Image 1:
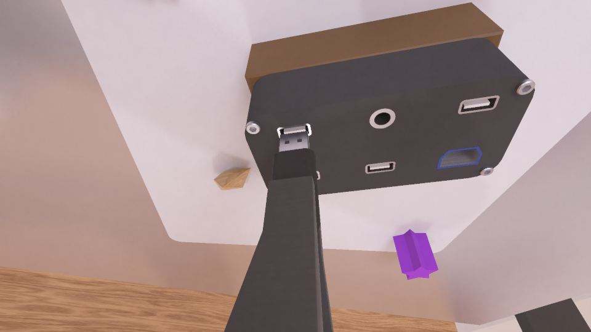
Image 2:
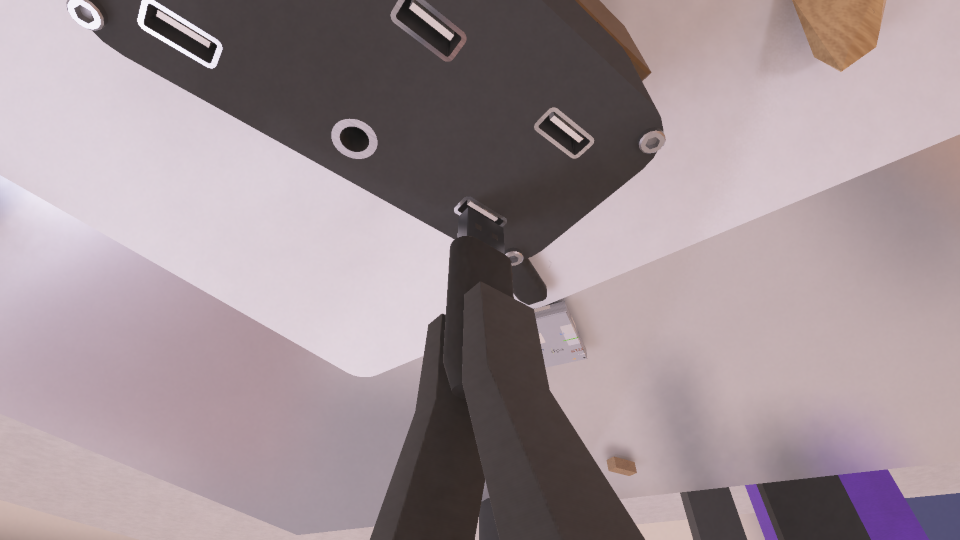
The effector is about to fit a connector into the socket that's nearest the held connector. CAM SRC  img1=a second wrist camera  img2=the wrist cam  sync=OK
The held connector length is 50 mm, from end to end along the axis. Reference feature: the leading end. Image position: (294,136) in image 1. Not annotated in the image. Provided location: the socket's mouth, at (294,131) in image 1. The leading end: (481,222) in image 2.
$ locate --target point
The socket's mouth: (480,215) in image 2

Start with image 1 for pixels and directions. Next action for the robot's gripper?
It's lined up and straight, so push it straight in.
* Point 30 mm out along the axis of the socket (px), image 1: (294,185)
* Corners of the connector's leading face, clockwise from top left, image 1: (279,134), (307,130), (309,138), (282,142)
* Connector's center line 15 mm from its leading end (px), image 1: (294,161)
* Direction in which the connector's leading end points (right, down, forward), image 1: [0.00, -0.74, 0.68]
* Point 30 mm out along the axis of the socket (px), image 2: (481,302)
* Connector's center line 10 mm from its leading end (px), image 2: (481,248)
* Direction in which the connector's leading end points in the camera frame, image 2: [0.00, -0.74, 0.68]
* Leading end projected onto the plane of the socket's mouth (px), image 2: (481,215)
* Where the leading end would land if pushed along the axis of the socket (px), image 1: (294,131)
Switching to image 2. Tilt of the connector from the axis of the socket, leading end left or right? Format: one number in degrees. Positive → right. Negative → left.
0
